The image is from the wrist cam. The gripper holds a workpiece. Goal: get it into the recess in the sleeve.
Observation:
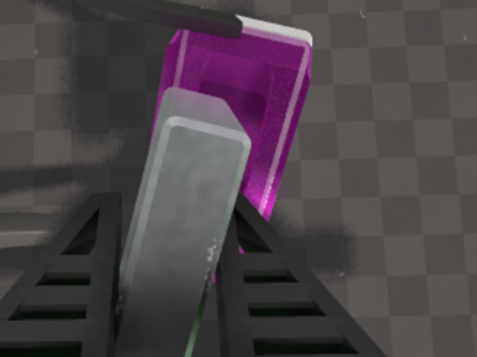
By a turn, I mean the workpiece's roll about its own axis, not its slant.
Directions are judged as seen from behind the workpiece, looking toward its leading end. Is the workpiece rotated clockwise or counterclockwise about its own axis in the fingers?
Clockwise

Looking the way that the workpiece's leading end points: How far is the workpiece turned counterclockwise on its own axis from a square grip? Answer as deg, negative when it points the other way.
-14.6

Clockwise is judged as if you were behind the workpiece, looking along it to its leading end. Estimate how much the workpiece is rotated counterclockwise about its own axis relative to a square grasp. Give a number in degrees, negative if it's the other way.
-14.6

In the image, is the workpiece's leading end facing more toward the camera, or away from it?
Away
